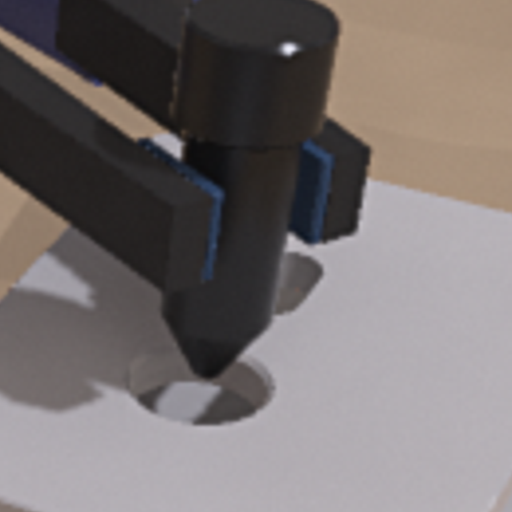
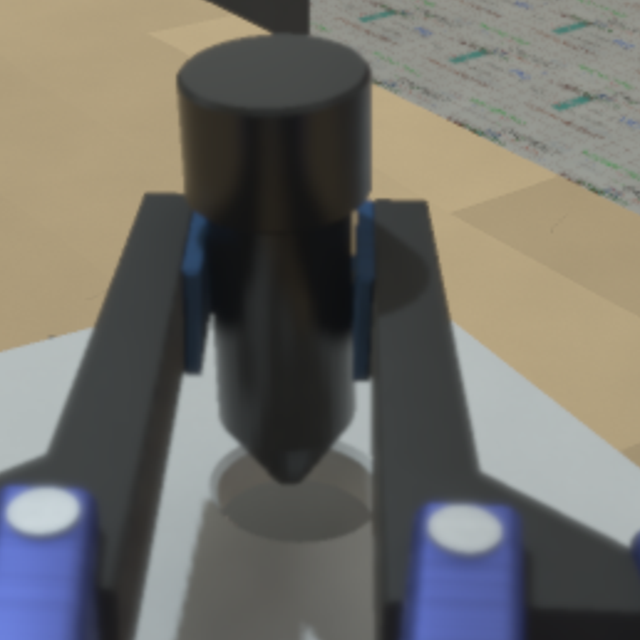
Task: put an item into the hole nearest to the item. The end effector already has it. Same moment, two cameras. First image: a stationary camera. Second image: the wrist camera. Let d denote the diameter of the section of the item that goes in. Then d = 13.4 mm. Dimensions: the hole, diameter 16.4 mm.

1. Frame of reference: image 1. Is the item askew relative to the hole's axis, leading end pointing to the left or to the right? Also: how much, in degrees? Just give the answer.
Left, 1°
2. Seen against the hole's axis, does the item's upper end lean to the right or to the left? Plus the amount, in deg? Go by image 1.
Right, 1°
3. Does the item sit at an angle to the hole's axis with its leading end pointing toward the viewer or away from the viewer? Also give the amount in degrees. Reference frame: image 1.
Toward, 3°
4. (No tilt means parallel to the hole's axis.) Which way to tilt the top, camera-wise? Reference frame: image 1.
Toward the camera.
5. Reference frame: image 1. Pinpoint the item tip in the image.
[206, 371]
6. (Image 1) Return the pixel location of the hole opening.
[199, 382]
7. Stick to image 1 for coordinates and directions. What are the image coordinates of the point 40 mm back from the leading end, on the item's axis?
[257, 50]
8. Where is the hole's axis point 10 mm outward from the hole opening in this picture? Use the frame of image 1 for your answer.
[209, 310]
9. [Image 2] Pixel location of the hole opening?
[297, 485]
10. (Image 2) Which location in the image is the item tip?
[289, 474]
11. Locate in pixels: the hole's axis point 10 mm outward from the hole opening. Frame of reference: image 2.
[299, 402]
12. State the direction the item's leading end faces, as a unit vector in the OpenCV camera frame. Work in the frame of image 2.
[0.05, 0.86, 0.51]
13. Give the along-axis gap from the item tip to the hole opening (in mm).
1 mm
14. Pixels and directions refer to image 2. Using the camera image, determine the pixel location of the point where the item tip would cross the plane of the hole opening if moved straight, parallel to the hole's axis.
[289, 484]
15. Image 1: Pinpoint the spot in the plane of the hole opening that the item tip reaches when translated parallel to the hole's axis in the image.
[205, 380]
